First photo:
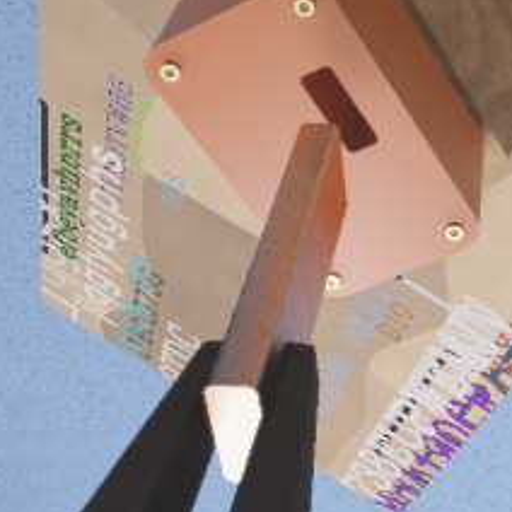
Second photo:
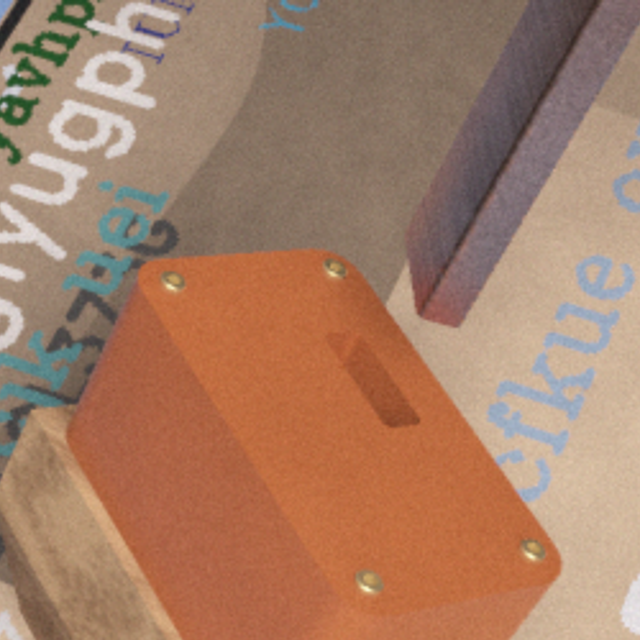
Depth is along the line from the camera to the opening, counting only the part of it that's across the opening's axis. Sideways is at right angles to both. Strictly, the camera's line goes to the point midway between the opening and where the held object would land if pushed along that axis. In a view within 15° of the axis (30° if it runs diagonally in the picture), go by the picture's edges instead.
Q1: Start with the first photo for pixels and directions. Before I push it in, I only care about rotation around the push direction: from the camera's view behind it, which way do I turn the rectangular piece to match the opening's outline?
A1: Counterclockwise
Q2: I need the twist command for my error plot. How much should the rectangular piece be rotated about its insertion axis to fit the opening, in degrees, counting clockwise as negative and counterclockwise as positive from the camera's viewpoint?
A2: 27°
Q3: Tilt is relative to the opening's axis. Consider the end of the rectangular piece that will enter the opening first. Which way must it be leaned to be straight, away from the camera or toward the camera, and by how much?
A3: Away from the camera, 2°
